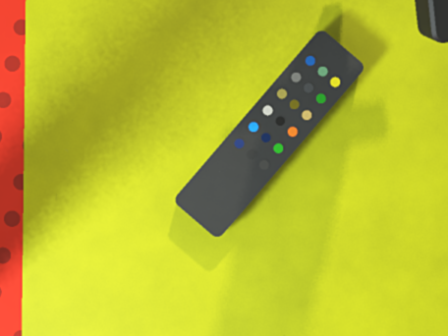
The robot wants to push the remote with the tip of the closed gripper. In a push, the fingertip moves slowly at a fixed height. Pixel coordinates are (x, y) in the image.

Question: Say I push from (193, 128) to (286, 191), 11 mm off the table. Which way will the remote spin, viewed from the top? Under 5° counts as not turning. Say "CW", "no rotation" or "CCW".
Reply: CCW
